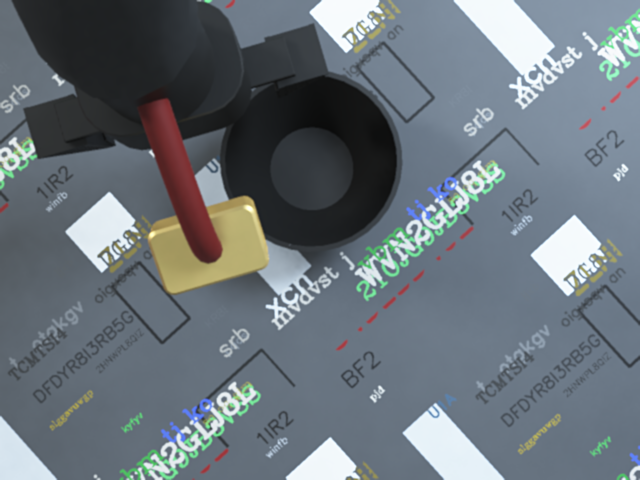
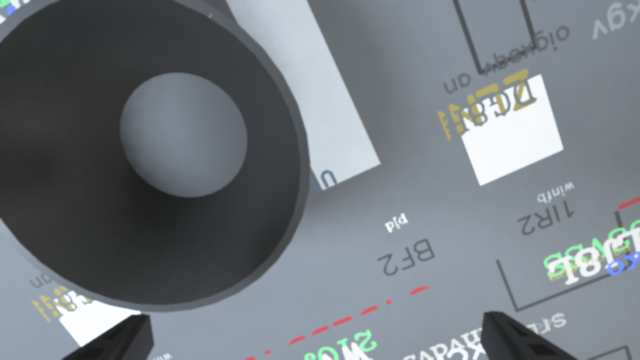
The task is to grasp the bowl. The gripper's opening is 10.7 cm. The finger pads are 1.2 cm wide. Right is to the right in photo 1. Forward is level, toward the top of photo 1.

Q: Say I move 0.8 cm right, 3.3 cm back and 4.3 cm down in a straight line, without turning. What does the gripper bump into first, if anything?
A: Nothing
